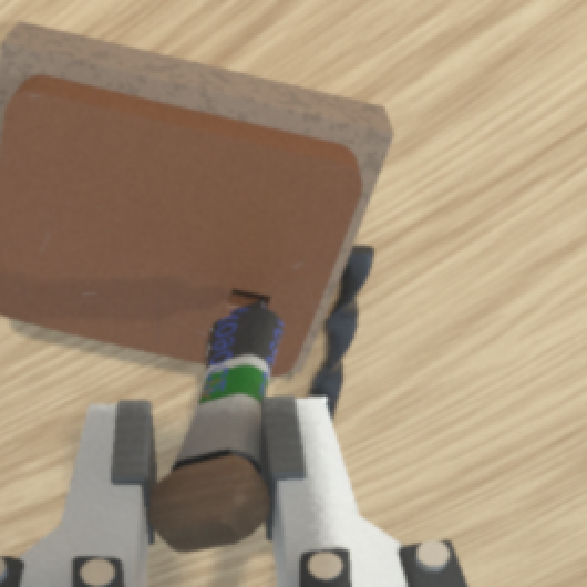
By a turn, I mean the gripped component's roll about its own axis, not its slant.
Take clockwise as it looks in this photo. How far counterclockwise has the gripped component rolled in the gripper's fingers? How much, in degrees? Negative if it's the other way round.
28
